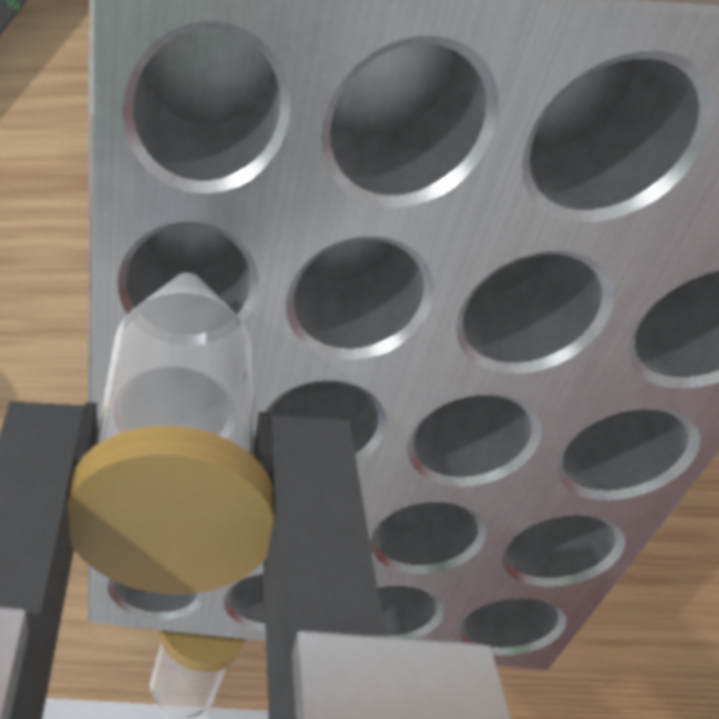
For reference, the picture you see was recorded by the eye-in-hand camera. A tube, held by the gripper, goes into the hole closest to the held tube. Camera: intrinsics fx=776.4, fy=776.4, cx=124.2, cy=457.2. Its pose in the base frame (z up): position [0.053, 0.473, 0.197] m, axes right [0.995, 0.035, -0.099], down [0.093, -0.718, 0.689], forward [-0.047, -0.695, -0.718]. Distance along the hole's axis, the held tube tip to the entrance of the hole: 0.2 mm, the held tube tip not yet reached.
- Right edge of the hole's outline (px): (250, 291)
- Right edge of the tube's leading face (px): (202, 287)
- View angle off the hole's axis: 31°
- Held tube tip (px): (187, 286)
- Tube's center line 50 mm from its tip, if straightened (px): (176, 427)
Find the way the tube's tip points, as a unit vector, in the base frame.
[0.00, 0.00, -1.00]
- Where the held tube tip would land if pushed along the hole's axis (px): (187, 286)
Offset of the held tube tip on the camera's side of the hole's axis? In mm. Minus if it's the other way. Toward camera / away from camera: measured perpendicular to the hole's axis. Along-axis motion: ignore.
0
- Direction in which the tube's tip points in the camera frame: [0.10, -0.69, 0.72]
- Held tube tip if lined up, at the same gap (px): (187, 287)
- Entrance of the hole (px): (187, 287)
